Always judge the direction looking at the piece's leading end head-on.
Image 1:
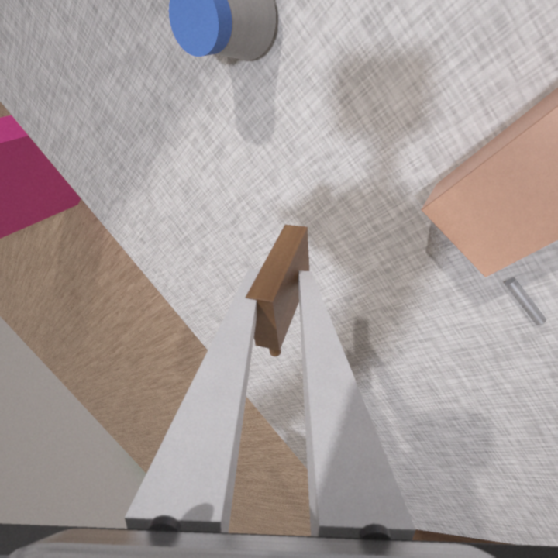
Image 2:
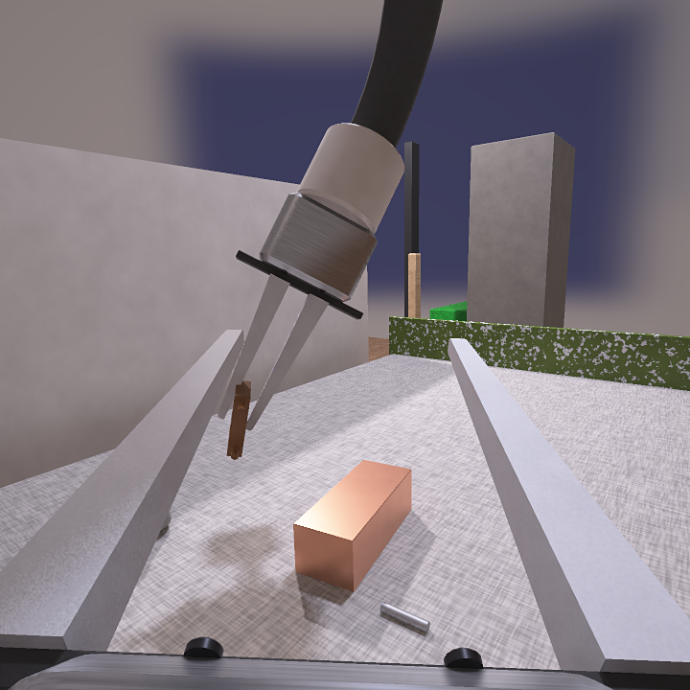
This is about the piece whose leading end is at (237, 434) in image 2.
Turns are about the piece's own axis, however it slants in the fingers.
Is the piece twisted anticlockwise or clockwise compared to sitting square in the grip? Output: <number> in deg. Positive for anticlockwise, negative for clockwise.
16.8
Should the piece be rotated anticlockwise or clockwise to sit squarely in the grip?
Clockwise
